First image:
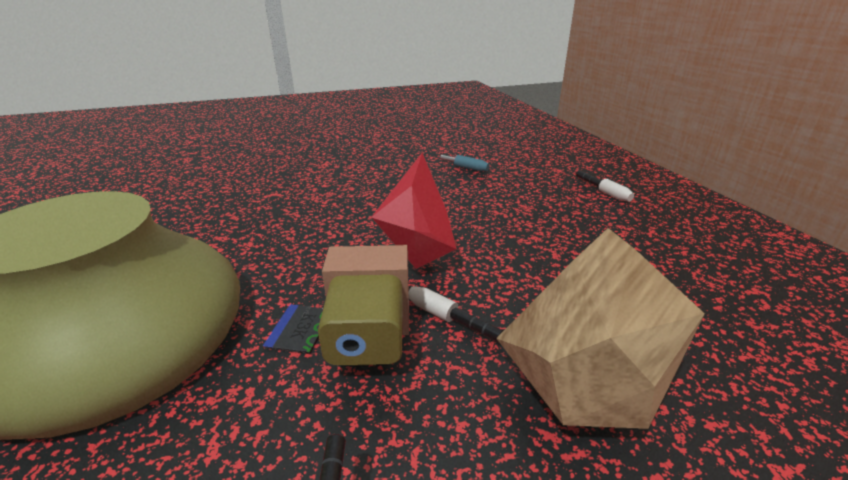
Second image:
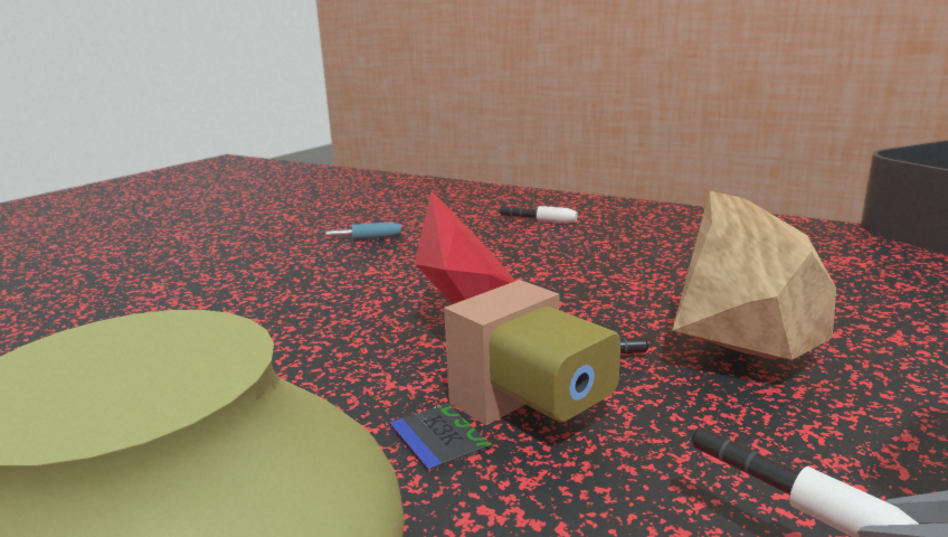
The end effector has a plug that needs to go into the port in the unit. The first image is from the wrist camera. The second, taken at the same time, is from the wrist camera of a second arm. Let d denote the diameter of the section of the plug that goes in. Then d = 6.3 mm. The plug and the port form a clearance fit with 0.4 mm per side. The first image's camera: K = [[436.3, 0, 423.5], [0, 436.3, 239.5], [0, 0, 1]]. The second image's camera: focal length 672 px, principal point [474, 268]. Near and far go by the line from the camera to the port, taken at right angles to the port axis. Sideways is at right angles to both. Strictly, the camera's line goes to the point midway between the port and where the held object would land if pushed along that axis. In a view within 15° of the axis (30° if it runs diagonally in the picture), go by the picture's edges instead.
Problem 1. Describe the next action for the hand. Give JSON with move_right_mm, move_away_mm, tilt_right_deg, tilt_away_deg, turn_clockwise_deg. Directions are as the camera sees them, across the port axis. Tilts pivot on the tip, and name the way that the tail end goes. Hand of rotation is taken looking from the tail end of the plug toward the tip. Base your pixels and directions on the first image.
{"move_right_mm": -0.2, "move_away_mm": -0.1, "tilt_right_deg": 0, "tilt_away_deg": -1, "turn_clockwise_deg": 0}
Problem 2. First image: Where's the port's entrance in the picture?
[350, 345]
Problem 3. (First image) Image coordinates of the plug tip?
[336, 437]
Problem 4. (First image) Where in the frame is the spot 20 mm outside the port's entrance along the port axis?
[344, 383]
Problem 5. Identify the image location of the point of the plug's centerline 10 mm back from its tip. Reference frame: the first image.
[332, 467]
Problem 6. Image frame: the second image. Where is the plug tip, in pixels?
[696, 436]
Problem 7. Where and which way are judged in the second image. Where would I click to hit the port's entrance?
[582, 382]
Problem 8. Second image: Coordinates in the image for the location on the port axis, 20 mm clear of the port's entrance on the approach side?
[631, 405]
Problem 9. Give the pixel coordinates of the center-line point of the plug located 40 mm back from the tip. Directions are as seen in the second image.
[841, 506]
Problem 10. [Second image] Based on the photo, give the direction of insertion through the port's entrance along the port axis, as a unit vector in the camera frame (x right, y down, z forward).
[-0.66, -0.24, 0.72]
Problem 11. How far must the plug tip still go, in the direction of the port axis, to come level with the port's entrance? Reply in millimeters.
42.5 mm
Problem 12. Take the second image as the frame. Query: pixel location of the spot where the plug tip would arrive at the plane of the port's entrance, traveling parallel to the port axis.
[582, 382]
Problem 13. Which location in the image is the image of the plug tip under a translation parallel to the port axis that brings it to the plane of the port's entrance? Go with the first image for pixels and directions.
[351, 345]
